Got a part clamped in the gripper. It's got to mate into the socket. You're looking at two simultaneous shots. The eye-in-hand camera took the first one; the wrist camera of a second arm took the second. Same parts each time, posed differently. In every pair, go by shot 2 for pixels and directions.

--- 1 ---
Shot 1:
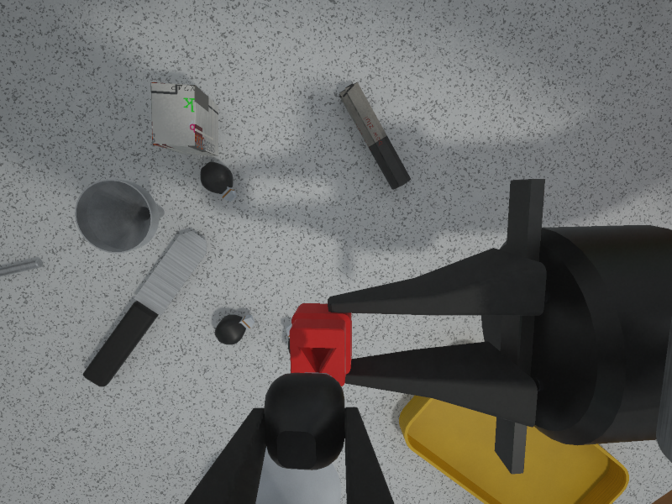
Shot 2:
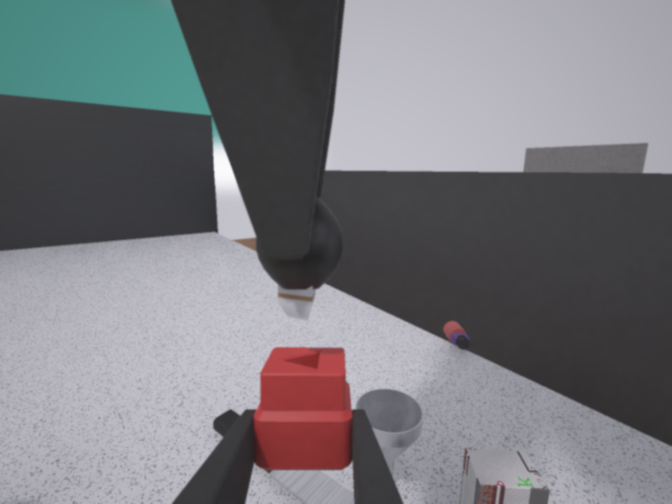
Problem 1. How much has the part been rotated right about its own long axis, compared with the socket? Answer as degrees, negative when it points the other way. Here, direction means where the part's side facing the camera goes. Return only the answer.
0

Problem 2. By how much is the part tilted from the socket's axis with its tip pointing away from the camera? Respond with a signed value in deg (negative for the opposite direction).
0

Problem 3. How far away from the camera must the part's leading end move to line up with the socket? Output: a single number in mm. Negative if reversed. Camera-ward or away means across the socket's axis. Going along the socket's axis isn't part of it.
+1

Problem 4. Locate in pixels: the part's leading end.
(301, 317)

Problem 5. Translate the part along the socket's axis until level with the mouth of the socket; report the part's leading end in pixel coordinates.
(302, 361)

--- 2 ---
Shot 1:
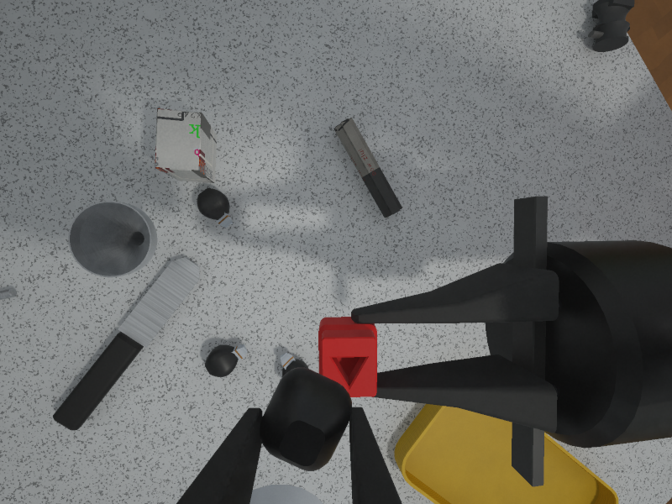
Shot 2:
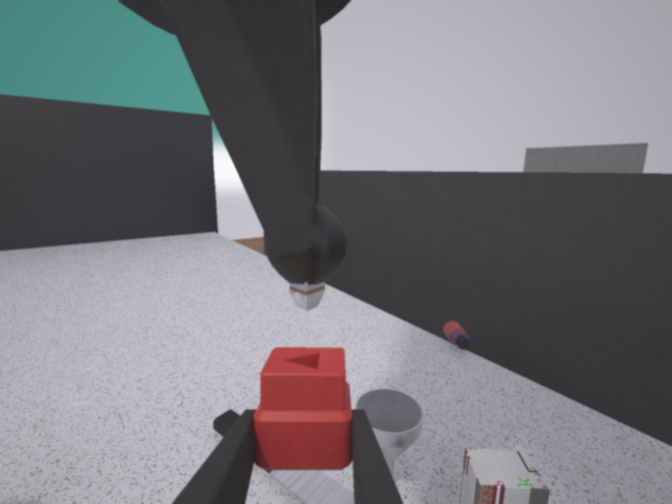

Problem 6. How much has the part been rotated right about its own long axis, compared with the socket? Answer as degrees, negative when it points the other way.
-26

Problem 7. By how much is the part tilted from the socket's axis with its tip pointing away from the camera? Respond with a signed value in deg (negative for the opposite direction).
0

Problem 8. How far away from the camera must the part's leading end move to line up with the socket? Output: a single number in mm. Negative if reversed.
-12

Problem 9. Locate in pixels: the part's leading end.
(307, 308)

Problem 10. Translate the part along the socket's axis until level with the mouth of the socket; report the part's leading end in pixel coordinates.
(307, 343)
